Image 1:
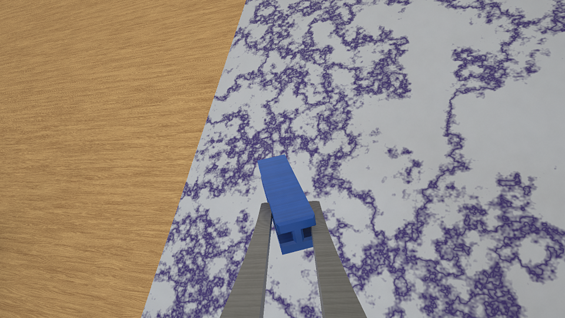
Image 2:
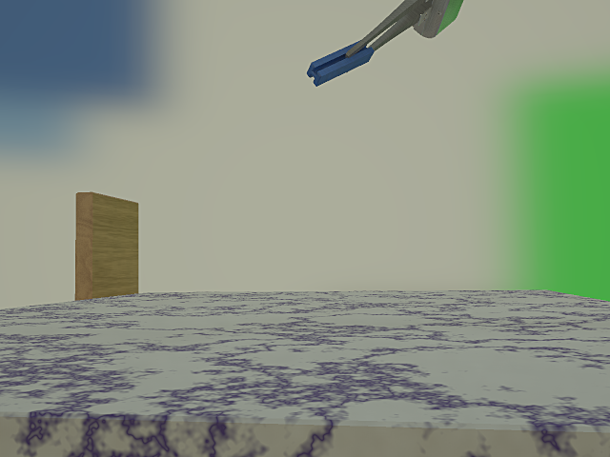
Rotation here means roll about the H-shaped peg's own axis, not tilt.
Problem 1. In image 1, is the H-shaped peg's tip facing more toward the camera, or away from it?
Away
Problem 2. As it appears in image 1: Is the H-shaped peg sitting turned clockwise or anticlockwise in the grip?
Anticlockwise
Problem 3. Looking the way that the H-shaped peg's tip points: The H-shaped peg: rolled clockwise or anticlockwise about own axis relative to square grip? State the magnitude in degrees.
Anticlockwise, 7 deg
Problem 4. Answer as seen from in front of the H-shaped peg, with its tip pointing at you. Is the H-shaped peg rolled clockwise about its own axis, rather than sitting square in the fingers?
Yes
